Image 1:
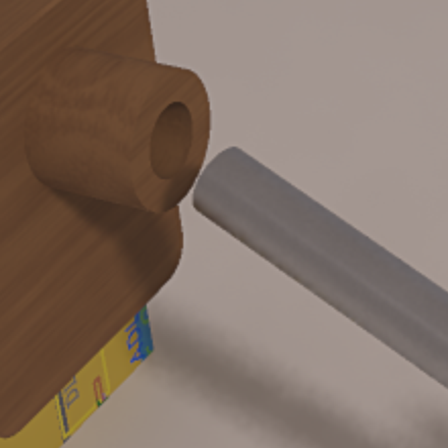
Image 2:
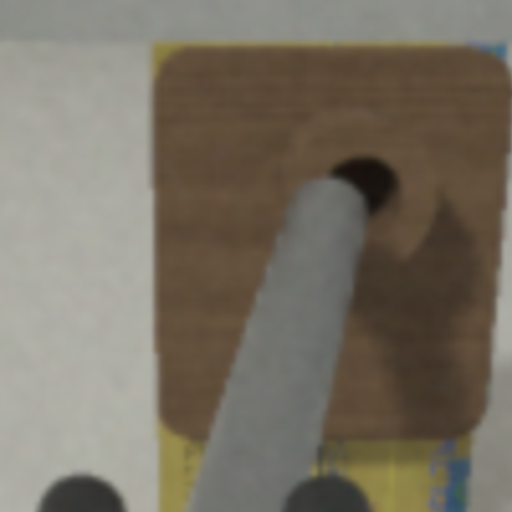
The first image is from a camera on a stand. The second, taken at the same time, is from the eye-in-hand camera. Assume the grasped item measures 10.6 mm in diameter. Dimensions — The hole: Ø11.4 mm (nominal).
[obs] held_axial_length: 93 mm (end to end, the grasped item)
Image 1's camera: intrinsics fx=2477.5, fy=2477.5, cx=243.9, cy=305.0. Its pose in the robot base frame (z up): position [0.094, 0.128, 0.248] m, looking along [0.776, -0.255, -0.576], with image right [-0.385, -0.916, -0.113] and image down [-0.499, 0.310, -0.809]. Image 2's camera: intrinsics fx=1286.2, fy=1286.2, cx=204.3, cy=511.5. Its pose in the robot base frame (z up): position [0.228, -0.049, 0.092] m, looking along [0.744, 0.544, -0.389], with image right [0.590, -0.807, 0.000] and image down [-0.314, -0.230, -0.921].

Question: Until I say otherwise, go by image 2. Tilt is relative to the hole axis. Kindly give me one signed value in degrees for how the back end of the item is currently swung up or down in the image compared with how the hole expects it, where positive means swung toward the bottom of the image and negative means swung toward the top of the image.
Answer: +16°

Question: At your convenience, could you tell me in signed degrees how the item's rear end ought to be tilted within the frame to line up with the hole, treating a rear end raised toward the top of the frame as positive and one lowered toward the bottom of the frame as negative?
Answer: +16°

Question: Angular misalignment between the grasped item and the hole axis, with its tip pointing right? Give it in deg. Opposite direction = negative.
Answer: 11
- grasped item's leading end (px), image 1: (218, 179)
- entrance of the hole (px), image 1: (171, 140)
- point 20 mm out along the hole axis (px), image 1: (291, 167)
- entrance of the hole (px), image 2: (361, 198)
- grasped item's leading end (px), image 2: (327, 216)
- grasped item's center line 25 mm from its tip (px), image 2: (300, 312)
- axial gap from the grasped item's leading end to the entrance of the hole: 11.3 mm
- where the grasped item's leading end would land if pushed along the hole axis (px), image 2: (319, 201)
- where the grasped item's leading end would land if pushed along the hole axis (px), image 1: (150, 163)

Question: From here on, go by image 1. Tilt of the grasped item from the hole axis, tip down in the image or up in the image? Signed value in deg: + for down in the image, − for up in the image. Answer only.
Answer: -19
